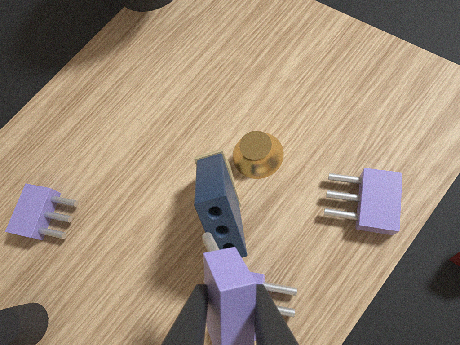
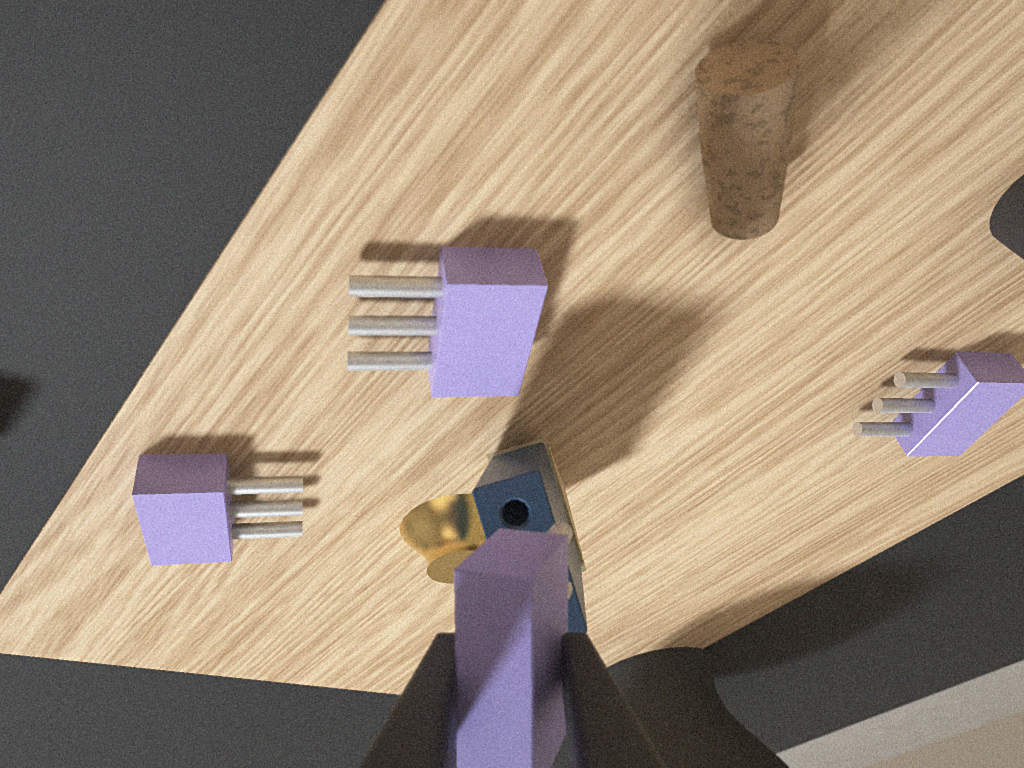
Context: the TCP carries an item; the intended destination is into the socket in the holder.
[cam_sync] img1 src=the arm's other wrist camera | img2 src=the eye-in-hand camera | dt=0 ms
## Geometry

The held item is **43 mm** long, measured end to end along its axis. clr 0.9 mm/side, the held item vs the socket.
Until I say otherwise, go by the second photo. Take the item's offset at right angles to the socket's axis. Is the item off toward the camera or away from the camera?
toward the camera
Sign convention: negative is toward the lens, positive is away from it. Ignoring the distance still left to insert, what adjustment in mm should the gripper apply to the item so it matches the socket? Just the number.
0.9
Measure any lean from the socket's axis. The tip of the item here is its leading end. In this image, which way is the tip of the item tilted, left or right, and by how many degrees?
Right, 14 degrees
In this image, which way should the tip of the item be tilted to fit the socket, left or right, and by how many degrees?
Left, 14 degrees
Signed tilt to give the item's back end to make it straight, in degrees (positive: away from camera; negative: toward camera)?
-5°
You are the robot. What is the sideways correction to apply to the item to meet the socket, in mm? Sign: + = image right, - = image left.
-7.4 mm
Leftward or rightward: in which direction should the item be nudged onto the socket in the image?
Leftward
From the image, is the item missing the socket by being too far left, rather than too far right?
No
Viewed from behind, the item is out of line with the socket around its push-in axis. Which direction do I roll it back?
Counterclockwise
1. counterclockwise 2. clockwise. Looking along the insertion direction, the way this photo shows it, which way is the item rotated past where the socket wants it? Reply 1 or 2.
2
